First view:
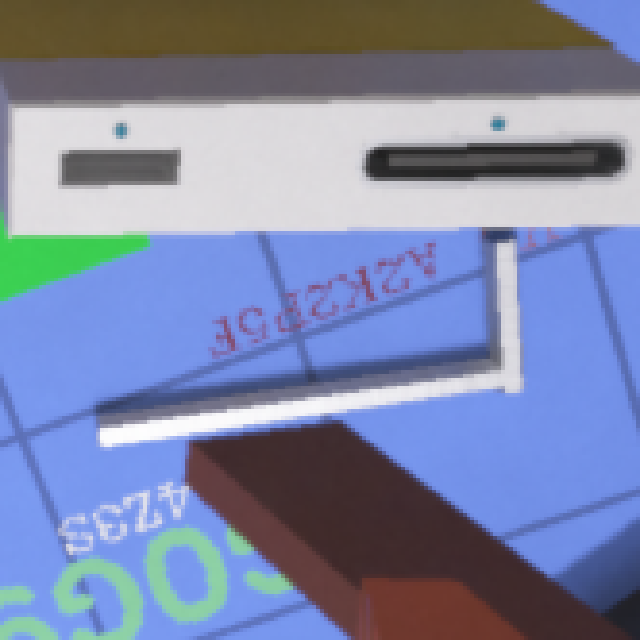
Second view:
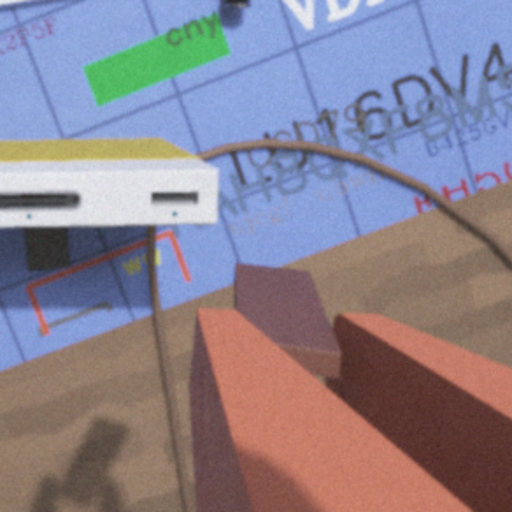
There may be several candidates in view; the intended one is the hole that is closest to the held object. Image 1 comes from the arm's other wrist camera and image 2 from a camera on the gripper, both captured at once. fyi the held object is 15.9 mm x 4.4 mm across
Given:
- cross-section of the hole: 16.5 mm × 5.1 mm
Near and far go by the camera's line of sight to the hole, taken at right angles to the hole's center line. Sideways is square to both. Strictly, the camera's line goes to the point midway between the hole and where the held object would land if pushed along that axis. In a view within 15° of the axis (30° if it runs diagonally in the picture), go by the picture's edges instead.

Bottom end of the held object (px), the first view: (261,450)
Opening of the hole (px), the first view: (119,168)
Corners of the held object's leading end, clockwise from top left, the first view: (186,438), (339,419), (334,462), (182,482)
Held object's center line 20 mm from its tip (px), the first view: (391,559)
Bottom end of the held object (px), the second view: (270,275)
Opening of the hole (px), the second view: (174,198)
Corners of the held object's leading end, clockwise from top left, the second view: (234,262), (309,270), (307,289), (233,280)
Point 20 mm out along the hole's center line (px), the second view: (190,211)
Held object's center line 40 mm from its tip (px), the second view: (283,339)
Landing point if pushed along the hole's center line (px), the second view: (174,198)
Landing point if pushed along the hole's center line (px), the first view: (119,169)

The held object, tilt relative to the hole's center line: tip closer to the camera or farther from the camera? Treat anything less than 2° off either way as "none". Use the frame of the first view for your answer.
Closer

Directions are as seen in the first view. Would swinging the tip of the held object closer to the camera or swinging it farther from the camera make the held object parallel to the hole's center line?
Farther

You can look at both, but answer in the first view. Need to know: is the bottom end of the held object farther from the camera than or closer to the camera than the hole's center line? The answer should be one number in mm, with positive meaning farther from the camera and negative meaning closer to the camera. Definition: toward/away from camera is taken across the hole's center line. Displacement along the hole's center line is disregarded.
0.2

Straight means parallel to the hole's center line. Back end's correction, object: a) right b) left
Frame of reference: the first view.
b

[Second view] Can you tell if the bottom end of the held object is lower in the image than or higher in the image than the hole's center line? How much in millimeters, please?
Higher, 0.2 mm
